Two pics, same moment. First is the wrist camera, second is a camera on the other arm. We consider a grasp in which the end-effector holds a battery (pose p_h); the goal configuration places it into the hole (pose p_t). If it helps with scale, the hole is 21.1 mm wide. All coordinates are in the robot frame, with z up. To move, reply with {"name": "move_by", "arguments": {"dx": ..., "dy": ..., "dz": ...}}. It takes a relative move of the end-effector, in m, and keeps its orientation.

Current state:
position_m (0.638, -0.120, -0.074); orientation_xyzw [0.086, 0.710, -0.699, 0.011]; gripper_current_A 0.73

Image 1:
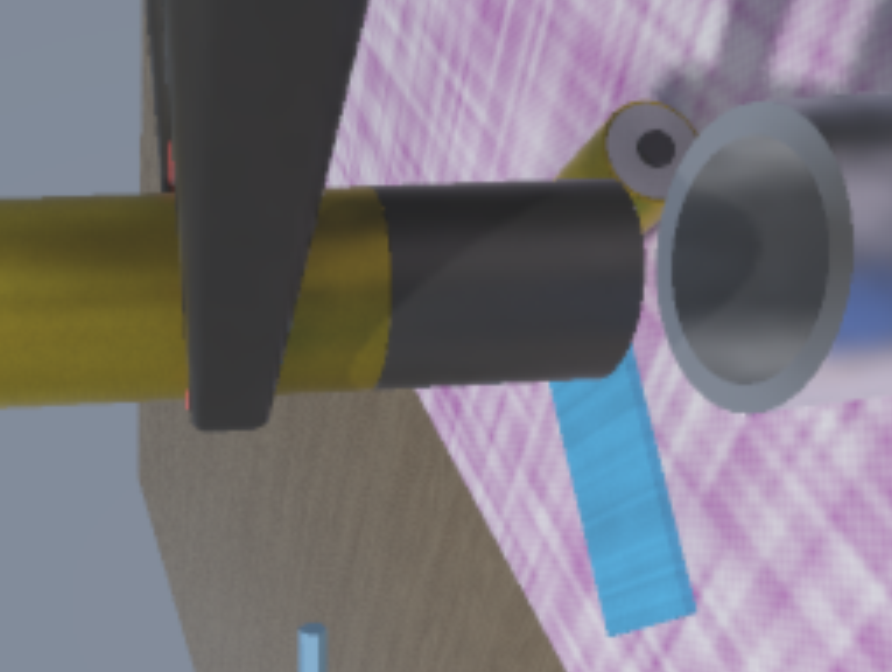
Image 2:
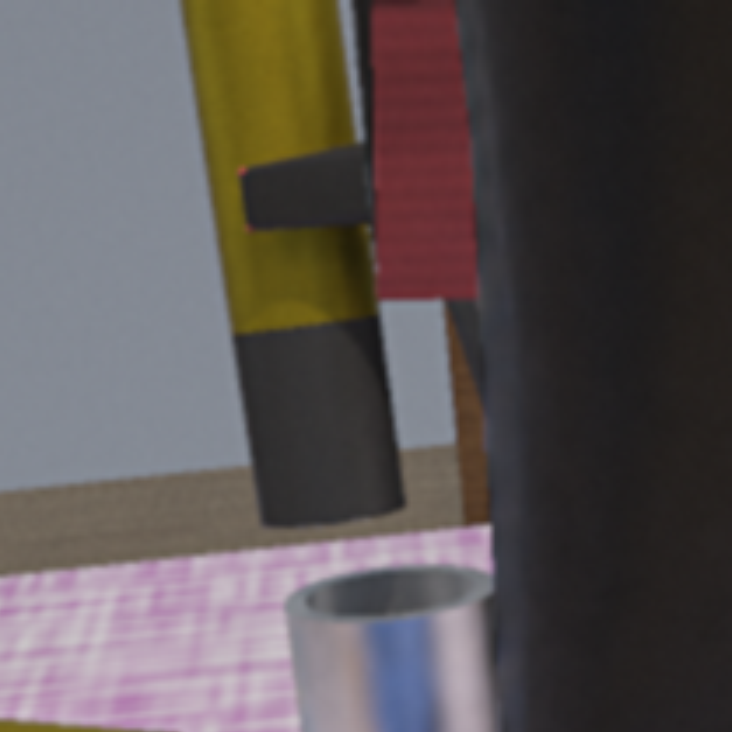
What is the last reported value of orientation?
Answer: [0.086, 0.710, -0.699, 0.011]
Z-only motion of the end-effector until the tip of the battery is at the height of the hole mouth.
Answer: {"name": "move_by", "arguments": {"dx": 0.000, "dy": 0.000, "dz": -0.008}}
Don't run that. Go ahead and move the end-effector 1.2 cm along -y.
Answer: {"name": "move_by", "arguments": {"dx": 0.000, "dy": -0.012, "dz": 0.000}}
